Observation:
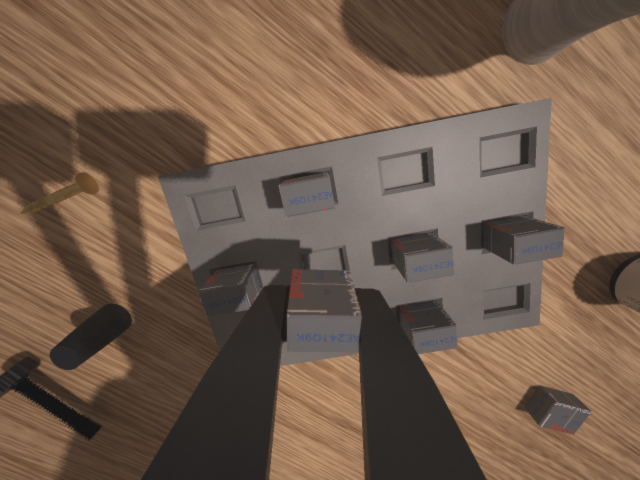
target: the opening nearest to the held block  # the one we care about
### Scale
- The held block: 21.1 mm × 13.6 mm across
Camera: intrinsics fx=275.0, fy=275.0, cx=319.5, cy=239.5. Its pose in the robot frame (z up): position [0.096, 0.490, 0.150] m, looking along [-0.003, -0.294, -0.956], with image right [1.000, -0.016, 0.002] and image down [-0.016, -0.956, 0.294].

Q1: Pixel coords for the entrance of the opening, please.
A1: [323, 265]

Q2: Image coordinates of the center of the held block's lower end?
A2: [320, 284]

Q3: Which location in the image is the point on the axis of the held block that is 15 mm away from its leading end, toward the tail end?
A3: [321, 309]

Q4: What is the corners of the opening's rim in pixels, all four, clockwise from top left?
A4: [300, 256], [342, 249], [346, 274], [306, 281]

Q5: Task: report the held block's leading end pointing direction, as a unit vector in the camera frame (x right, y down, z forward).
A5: [-0.03, -0.39, 0.92]

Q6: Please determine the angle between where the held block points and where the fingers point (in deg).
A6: 32

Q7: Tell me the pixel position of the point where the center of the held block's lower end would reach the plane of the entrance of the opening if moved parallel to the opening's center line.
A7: [320, 250]

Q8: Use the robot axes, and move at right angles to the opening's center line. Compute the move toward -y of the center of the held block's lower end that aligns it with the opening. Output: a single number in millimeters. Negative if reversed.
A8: +8.6

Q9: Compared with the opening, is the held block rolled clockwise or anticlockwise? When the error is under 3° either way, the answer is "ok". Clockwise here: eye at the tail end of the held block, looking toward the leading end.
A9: Clockwise

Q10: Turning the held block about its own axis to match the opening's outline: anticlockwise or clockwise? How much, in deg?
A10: 13° anticlockwise

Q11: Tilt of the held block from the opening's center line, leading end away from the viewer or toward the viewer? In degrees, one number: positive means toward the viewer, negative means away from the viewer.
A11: +6

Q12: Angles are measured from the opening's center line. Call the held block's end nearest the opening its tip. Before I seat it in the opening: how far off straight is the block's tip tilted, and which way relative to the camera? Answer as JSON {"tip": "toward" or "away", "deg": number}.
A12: {"tip": "toward", "deg": 6}

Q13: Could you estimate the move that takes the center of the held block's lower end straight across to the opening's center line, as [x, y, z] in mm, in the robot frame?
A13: [1.8, -8.6, 0.0]

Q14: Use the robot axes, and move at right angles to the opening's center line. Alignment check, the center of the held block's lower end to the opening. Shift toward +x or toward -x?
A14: +x

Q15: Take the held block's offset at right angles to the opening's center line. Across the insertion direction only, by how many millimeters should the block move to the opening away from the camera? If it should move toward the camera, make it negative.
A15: +8.6 mm

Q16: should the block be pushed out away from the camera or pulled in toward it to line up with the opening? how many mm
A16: pushed out away from the camera, 8.6 mm

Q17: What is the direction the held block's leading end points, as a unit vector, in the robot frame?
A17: [-0.03, 0.10, -0.99]

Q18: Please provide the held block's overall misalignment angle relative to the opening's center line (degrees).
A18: 6
